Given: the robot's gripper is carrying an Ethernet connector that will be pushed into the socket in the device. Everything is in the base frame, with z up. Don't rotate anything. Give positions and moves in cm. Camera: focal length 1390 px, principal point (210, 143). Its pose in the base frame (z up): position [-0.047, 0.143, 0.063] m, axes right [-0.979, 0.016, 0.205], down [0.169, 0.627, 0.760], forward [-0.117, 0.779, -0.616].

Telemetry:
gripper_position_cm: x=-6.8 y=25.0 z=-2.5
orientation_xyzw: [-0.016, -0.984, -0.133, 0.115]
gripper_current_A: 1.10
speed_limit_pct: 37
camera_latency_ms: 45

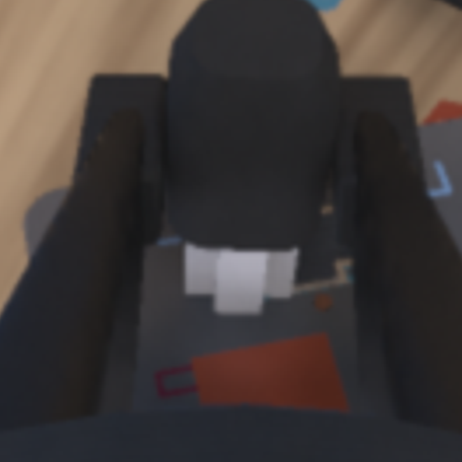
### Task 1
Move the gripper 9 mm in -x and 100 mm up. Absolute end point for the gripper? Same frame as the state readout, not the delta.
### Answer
x=-7.7 y=25.0 z=7.5
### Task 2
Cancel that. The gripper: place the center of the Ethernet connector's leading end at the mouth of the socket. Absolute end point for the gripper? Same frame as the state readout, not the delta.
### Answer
x=-7.6 y=25.1 z=-2.8
